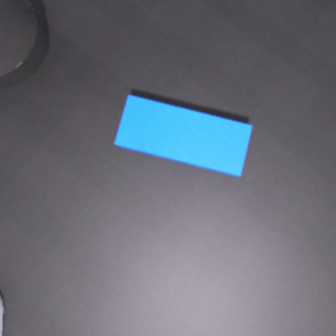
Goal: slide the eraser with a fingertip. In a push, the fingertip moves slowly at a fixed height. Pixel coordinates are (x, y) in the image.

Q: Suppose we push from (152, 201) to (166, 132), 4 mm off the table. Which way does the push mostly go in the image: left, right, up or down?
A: up

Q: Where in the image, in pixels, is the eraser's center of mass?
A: (184, 136)

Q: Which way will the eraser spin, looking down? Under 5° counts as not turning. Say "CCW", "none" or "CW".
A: CW
